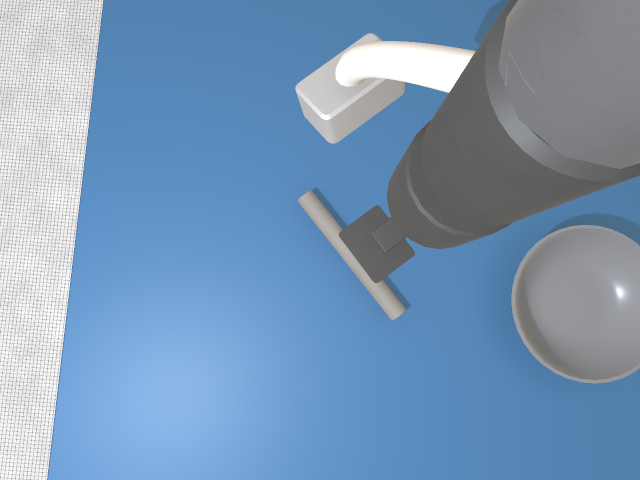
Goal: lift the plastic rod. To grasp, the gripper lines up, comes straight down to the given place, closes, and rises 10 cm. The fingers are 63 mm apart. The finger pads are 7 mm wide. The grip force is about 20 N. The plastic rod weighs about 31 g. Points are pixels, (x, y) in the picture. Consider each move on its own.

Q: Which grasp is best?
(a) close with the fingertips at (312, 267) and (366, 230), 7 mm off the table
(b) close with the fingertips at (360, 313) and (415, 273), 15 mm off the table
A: (a)

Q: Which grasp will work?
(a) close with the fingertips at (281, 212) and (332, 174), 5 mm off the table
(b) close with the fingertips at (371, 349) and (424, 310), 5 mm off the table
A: (a)

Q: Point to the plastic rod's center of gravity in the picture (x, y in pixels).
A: (351, 254)

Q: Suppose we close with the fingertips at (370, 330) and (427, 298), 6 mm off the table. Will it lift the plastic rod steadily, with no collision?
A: Yes

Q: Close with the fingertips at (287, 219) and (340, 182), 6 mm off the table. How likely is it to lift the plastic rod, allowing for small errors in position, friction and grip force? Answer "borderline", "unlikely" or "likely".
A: likely

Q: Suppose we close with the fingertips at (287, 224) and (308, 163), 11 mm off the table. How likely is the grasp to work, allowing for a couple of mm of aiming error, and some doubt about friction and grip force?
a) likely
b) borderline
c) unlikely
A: c

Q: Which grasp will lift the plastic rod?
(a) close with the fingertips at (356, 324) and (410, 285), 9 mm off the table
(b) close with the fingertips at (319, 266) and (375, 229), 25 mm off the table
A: (a)
